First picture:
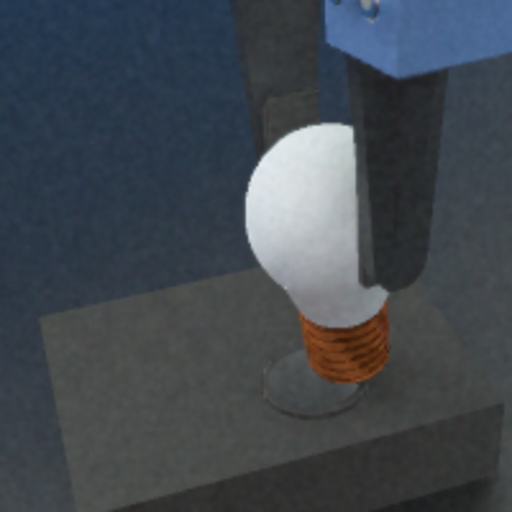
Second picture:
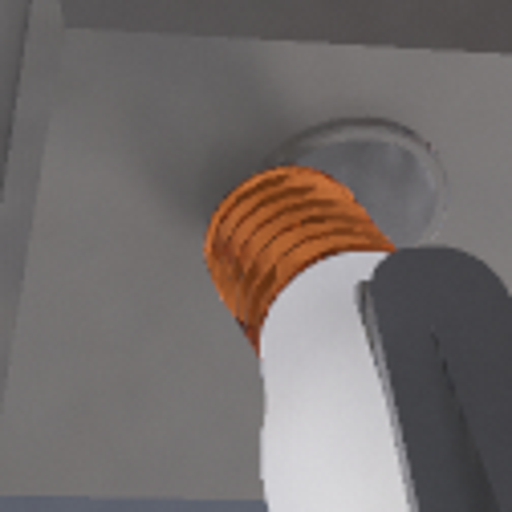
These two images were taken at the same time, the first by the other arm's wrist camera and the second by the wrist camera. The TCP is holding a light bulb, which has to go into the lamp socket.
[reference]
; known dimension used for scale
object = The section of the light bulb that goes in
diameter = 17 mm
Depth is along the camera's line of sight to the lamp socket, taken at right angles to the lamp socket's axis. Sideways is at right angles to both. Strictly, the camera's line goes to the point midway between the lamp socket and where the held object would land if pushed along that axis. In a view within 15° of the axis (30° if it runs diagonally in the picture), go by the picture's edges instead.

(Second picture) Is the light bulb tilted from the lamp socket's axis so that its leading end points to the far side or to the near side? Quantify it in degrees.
far side, 5°

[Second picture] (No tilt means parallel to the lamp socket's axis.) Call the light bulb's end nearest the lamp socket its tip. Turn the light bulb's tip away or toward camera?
toward

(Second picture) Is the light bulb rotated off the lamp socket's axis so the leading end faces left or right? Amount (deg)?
left, 10°

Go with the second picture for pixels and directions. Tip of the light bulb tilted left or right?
Left

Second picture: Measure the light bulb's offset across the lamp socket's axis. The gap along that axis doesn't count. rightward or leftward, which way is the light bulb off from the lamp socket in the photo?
leftward
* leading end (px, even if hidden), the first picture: [349, 354]
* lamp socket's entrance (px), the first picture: [314, 377]
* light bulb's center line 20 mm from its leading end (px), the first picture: [339, 281]
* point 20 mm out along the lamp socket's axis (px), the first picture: [307, 292]
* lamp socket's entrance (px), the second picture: [348, 211]
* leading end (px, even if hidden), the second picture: [278, 234]
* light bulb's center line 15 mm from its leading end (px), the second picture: [339, 319]
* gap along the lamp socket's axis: 2 mm
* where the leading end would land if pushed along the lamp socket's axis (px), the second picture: [273, 218]
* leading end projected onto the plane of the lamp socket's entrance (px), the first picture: [349, 363]
